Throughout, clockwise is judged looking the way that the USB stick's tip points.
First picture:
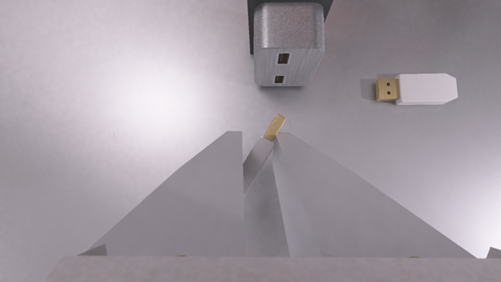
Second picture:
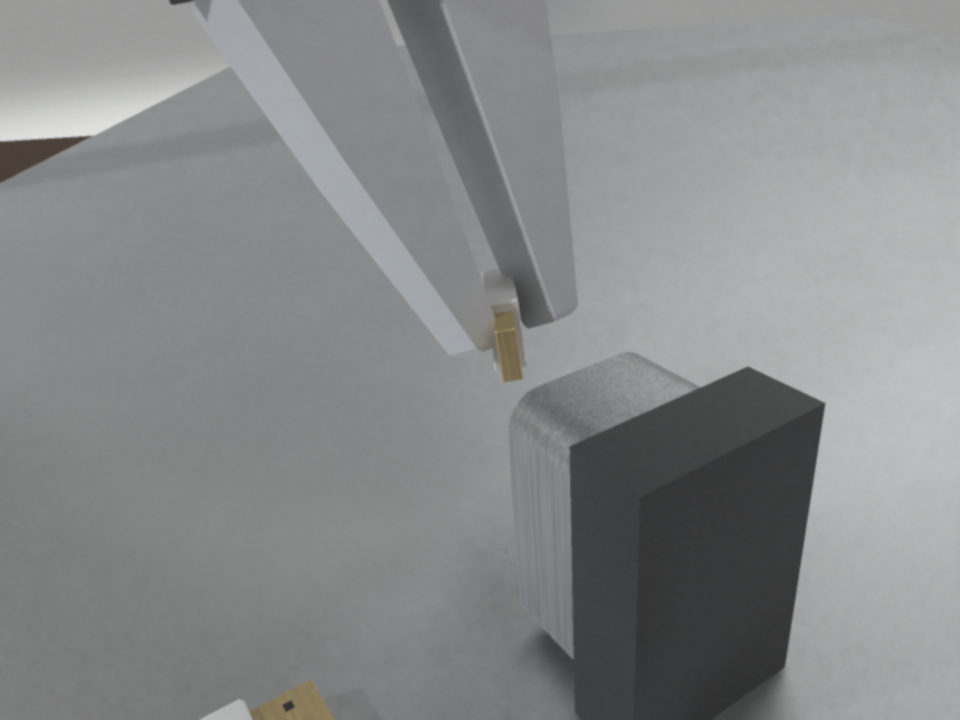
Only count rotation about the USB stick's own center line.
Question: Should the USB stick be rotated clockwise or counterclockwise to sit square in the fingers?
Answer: clockwise
